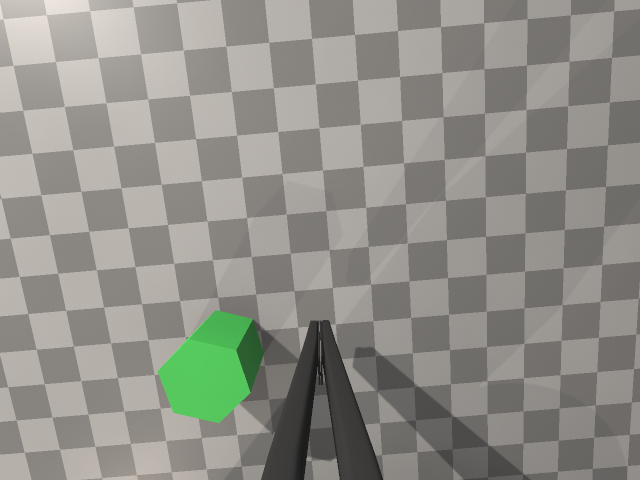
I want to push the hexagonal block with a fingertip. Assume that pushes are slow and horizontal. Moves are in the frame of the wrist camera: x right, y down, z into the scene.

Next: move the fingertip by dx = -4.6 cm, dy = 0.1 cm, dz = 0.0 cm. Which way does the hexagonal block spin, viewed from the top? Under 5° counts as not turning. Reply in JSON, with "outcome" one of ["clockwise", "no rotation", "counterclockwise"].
{"outcome": "counterclockwise"}

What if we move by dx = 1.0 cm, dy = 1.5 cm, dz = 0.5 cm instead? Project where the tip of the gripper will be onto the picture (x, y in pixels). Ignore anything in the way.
(339, 358)

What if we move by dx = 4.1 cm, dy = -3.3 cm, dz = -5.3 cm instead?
(439, 284)
